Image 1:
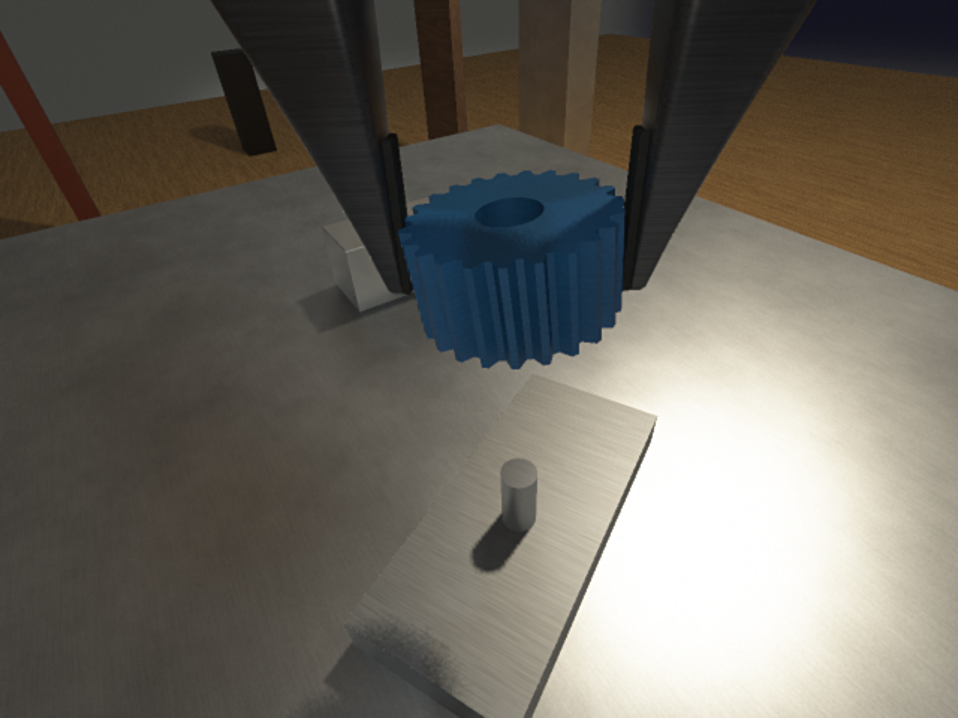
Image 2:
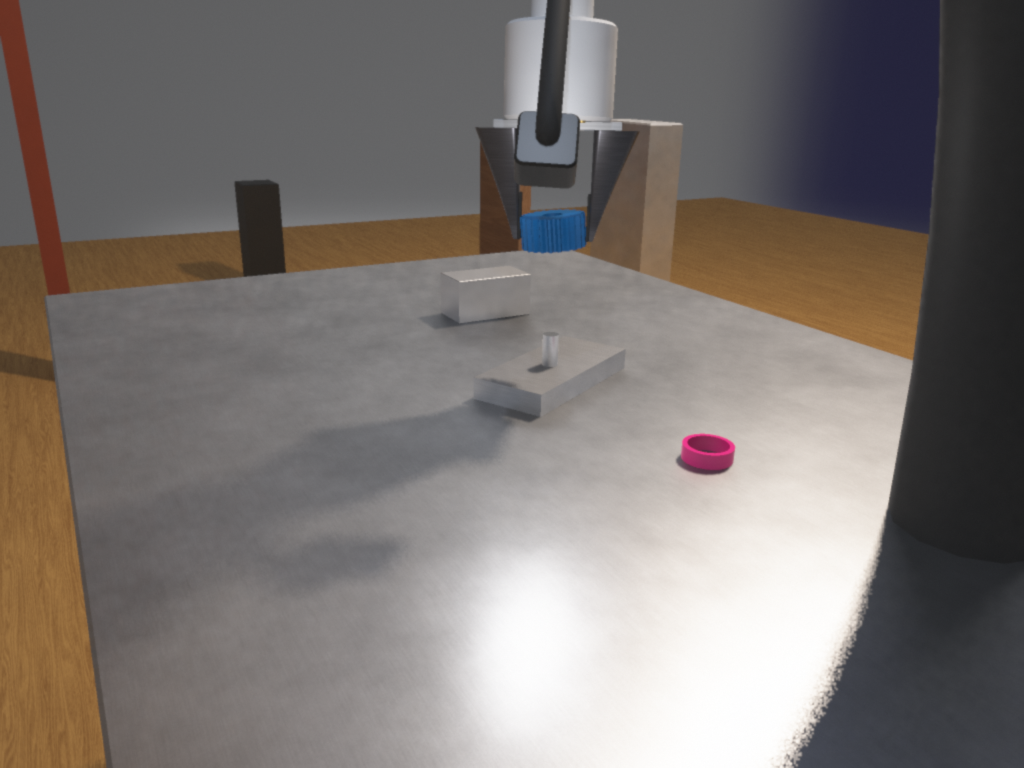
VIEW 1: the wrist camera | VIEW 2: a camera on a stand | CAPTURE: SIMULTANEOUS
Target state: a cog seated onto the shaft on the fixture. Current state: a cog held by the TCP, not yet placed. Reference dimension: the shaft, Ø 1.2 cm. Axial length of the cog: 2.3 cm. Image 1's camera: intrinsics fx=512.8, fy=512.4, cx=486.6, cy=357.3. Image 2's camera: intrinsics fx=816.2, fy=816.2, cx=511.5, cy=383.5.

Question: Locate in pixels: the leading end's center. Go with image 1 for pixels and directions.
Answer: (519, 304)
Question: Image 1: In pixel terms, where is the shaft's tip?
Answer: (518, 472)
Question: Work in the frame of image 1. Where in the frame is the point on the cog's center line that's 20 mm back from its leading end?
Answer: (510, 225)
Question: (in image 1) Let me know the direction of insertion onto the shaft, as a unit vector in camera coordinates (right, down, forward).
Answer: [0.04, 0.77, 0.63]
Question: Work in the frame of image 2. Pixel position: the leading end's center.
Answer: (554, 246)
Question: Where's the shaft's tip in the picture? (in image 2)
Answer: (550, 334)
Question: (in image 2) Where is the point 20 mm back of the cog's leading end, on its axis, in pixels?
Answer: (552, 218)
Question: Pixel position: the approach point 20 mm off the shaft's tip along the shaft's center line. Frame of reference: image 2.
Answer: (551, 308)
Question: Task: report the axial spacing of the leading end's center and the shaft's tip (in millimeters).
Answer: 67 mm
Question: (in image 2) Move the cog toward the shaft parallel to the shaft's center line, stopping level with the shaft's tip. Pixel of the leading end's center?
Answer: (551, 335)
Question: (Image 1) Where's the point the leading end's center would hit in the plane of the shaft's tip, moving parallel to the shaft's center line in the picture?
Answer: (519, 481)
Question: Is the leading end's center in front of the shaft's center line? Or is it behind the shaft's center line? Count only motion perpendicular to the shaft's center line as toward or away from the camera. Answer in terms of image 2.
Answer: In front
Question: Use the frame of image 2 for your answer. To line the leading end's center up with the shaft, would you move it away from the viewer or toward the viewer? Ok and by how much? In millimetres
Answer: Away, 3 mm
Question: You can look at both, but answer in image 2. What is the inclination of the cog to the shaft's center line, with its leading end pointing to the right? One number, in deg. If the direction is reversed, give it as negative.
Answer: 5
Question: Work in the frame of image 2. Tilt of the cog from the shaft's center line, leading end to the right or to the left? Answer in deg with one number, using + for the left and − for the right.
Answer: -5
